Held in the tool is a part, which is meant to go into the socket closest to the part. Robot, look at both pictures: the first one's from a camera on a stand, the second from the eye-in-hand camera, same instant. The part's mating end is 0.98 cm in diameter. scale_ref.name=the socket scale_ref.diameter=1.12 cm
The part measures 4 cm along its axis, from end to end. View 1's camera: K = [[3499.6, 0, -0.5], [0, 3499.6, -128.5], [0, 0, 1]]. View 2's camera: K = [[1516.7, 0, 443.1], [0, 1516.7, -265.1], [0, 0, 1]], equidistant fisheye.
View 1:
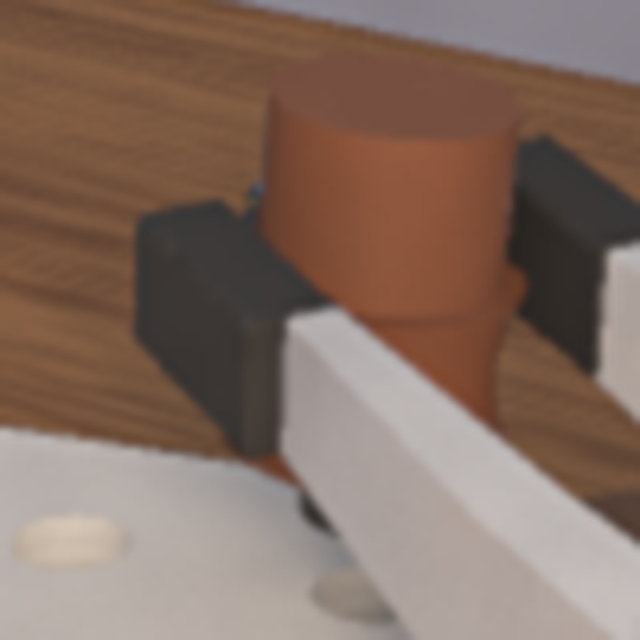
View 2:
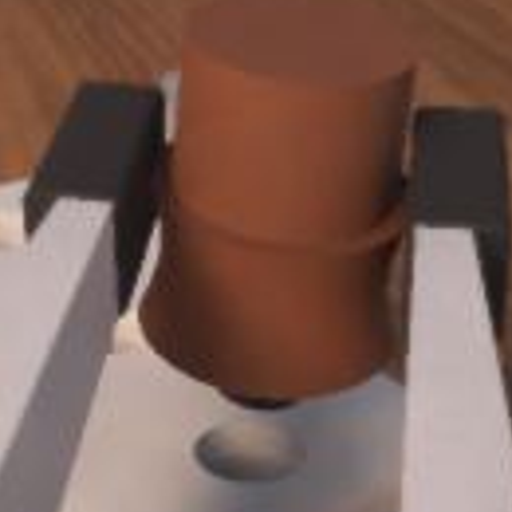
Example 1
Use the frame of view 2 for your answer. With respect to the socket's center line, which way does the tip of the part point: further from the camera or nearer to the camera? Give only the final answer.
further
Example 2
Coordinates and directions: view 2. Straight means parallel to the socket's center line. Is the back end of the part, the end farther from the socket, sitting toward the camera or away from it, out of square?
Toward the camera
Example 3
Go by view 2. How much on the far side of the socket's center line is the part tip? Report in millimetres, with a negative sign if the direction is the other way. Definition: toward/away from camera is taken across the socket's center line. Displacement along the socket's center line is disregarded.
5
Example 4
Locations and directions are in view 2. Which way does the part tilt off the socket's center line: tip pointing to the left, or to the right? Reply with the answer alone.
left
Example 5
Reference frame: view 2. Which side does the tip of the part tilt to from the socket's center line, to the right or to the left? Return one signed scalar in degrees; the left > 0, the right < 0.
4
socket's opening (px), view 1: x=374, y=593
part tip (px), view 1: x=351, y=515
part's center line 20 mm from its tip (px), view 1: x=373, y=307
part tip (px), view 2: x=260, y=383
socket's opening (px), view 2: x=249, y=451
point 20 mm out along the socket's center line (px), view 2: x=251, y=279
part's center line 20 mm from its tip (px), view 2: x=279, y=218
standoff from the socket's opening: 5 mm
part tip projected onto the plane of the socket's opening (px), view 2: x=259, y=426
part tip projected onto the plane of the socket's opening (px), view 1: x=353, y=570
